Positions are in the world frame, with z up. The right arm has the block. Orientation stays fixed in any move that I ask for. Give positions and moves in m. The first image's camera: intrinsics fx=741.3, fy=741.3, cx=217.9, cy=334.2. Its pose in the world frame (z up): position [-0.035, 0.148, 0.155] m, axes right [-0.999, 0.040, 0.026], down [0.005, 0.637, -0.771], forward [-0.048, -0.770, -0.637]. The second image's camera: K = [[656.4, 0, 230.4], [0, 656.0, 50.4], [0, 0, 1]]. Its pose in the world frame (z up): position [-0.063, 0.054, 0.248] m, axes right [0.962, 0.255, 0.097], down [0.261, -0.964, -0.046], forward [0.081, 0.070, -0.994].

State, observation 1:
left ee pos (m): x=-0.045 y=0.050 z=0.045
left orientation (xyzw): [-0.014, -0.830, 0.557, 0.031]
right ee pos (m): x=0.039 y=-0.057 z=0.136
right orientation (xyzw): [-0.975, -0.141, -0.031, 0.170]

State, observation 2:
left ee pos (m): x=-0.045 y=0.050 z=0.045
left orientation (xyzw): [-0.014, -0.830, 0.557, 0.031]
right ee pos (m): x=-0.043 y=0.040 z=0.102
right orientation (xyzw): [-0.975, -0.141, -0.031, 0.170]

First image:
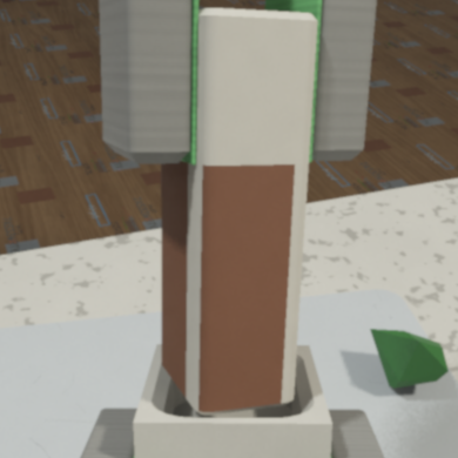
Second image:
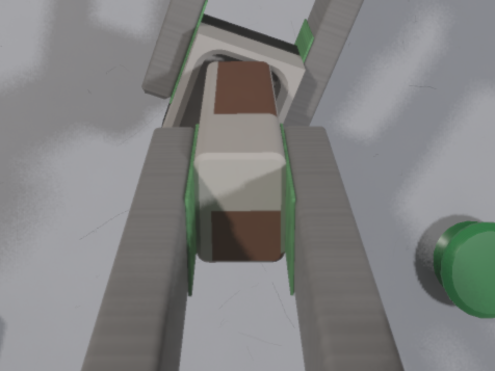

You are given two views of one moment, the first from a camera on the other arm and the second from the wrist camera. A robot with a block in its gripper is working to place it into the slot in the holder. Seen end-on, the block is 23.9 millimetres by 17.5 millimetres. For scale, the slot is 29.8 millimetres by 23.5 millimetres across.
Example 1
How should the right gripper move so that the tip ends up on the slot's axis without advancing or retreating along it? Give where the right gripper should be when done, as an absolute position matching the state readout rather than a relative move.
x=-0.045 y=0.036 z=0.101
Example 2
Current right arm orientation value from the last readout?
[-0.975, -0.141, -0.031, 0.170]
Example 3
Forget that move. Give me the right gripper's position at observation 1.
x=0.039 y=-0.057 z=0.136
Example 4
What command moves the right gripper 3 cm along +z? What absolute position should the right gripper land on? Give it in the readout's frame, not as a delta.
x=-0.043 y=0.040 z=0.132
